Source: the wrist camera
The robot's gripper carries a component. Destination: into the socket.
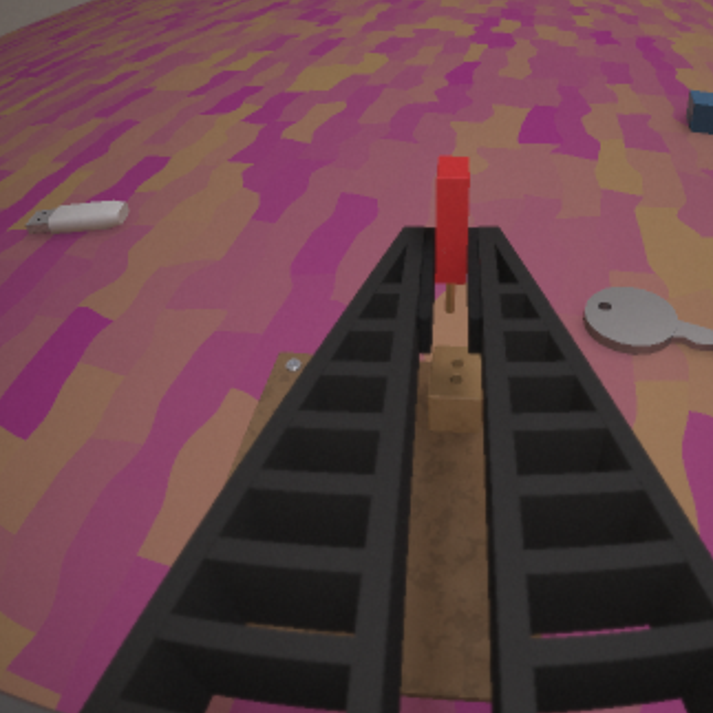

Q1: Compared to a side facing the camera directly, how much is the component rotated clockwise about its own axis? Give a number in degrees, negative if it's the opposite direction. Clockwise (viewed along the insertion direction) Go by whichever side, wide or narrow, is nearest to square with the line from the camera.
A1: 0
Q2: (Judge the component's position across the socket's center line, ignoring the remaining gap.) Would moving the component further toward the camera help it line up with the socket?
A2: Yes
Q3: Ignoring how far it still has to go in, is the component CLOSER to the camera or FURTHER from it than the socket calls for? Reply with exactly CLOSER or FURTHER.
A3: FURTHER
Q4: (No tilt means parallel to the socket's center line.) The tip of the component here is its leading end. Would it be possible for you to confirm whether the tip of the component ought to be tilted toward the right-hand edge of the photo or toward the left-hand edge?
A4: It ought to be tilted toward the right-hand edge.
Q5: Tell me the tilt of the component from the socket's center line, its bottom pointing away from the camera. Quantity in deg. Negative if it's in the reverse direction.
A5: -3
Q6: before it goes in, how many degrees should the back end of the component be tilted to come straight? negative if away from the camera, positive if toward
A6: +3°
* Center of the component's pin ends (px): (450, 303)
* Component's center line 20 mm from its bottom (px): (452, 219)
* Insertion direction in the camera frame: [0.00, 0.84, 0.54]
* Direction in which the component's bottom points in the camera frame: [-0.03, 0.87, 0.50]
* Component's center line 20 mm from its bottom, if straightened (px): (449, 222)
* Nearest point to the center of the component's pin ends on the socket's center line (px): (457, 321)
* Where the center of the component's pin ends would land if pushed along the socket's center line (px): (450, 352)
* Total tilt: 3°
